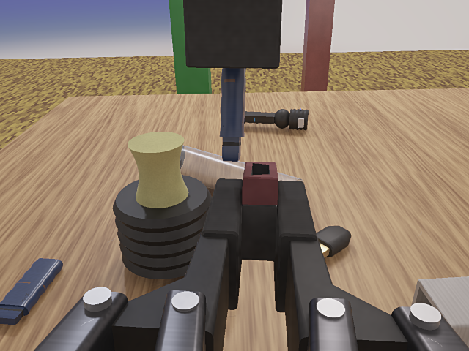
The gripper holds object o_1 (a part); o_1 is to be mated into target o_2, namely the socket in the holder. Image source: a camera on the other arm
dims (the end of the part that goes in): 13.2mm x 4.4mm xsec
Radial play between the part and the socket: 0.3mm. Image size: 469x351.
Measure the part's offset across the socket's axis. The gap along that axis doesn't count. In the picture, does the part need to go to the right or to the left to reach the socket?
It needs to go to the right.
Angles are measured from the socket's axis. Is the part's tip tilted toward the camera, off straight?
Yes.
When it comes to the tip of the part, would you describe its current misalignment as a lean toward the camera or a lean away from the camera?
Toward
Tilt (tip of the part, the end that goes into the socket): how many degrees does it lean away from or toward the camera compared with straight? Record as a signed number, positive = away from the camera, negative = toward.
-10°
